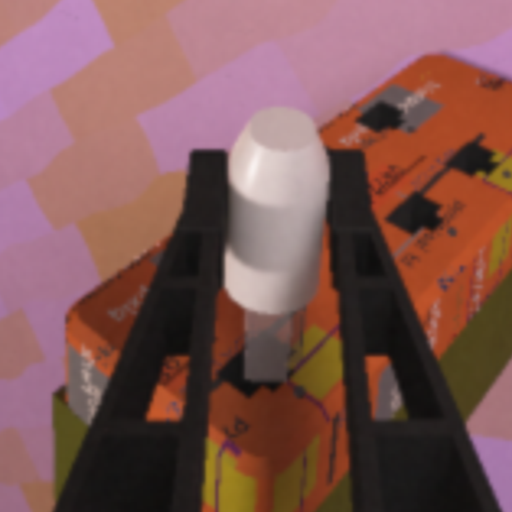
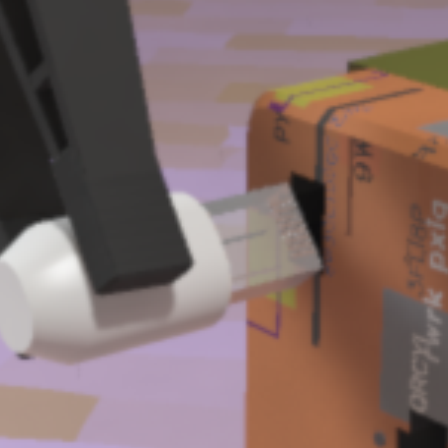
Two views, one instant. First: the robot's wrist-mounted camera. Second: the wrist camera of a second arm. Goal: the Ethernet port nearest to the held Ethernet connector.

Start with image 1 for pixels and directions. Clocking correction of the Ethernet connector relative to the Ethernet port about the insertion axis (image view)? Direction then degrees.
CW 39 deg

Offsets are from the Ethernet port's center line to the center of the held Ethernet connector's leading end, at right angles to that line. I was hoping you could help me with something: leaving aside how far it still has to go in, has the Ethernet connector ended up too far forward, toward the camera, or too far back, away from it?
back

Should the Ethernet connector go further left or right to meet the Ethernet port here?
left

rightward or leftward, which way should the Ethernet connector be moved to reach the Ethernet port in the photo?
leftward
